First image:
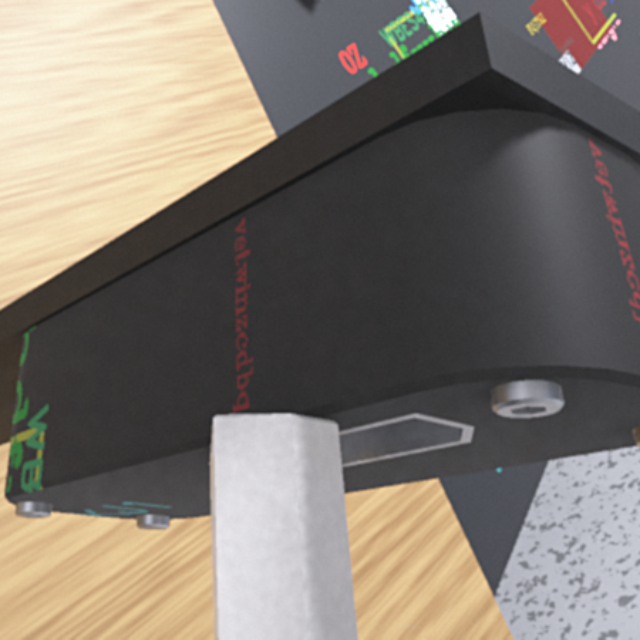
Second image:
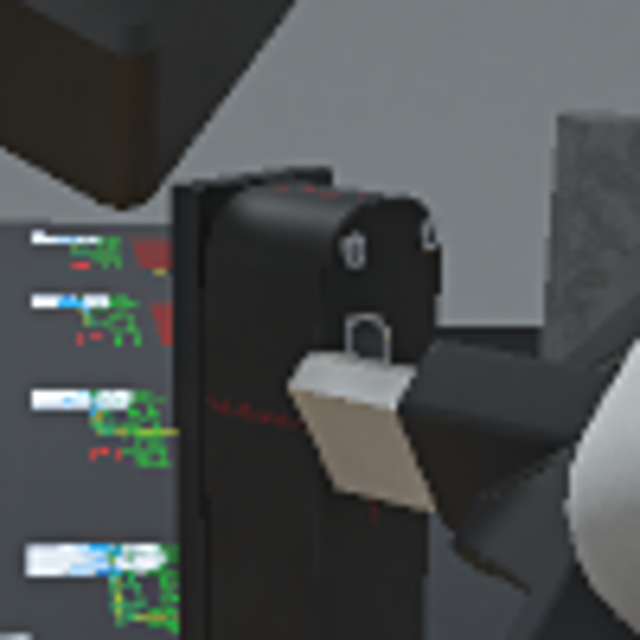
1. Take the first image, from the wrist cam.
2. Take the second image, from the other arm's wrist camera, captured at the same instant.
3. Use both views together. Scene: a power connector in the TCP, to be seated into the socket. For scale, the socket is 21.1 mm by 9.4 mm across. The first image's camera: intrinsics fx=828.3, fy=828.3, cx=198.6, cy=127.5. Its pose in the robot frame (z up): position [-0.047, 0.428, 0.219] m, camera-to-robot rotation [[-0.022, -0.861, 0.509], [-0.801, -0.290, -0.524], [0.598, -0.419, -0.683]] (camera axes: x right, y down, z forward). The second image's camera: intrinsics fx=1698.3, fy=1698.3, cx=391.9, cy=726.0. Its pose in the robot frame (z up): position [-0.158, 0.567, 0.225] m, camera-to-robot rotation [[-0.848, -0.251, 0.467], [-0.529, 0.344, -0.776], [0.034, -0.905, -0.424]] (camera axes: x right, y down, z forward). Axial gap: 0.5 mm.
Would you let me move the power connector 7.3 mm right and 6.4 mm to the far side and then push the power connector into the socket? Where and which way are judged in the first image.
No. Swing the power connector's back end 2° to the near side, pivoting on its tip. Turn it 37° clockwise, as seen from its back end. Then make that move, and push it straight in.
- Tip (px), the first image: [267, 439]
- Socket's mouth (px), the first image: [356, 447]
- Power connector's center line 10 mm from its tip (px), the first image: [275, 580]
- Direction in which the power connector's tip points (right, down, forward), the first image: [-0.02, -0.87, 0.50]
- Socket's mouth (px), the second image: [366, 396]
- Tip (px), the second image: [328, 413]
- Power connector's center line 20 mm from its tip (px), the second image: [457, 441]
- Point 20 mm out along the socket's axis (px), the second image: [490, 421]
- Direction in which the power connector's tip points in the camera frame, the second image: [-0.85, -0.26, 0.46]
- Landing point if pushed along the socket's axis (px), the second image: [324, 413]
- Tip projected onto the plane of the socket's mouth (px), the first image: [267, 432]

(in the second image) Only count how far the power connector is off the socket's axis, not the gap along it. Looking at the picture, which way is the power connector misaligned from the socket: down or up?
Down

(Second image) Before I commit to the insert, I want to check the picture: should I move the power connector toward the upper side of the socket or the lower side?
Move it toward the upper side in the picture.
